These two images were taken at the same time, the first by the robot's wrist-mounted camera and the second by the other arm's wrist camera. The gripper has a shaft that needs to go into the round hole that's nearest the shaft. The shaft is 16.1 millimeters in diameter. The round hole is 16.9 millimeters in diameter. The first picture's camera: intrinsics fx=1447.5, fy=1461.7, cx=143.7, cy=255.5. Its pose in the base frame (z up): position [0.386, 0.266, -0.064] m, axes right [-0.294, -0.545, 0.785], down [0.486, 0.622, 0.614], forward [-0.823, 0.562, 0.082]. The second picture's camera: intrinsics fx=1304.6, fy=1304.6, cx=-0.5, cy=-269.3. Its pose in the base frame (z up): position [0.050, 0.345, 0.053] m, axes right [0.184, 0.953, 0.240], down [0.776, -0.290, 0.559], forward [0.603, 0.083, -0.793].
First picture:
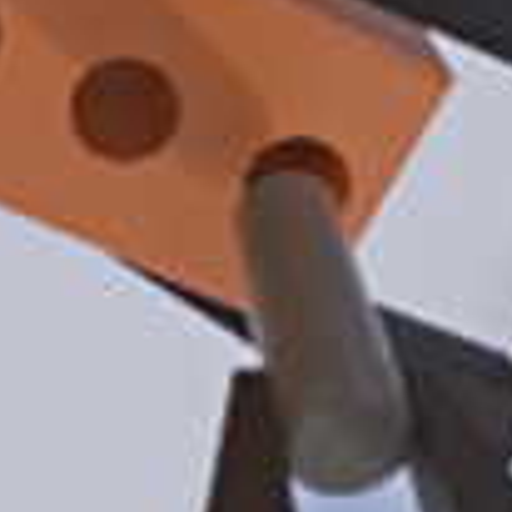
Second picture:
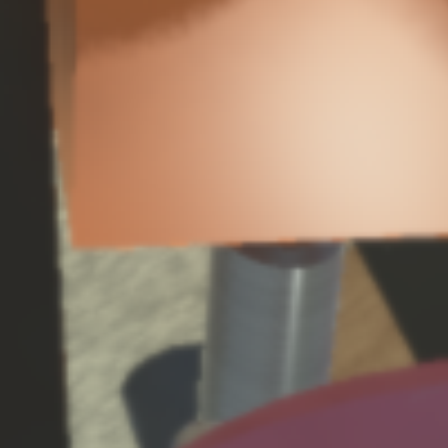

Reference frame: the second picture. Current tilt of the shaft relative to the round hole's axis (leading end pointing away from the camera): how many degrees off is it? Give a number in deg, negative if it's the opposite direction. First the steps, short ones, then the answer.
Leading end at (279, 209)
30 mm back along its center line: (262, 392)
If it were straight, that would be at (262, 392)
The difference has a component of 0.0 px closer to the camera
At about 6.26 px/mm, that's 0.0 / 6.26 = 0.0 mm
Its tail end leans asin(0.0 / 30) = 0° that way
Answer: 0
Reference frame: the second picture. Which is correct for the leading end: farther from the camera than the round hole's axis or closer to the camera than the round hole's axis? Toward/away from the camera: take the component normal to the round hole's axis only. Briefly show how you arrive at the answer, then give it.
The second picture: leading end at (279, 209), round hole at (275, 163)
The first picture: leading end at (285, 216), round hole at (296, 188)
Let g be the gap along the axis, d the offset away from the second picture's camera, and s the offset to the right in the second picture
s ≈ 0.9 mm
In the second picture it looks 5.3 mm out along the axis: 0.78 g - 0.63 d = 5.3
In the first picture it looks -2.9 mm across the axis (right is positive): -0.9 d - 0.44 s = -2.9
Solving: g = 9.0 mm, d = 2.8 mm
Answer: farther
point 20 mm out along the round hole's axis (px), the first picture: (314, 246)
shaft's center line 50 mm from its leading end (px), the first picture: (334, 397)
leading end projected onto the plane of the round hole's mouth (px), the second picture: (285, 149)
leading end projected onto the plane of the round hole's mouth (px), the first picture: (278, 191)
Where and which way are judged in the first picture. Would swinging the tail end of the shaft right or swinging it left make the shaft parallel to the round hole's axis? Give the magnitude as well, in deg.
0°
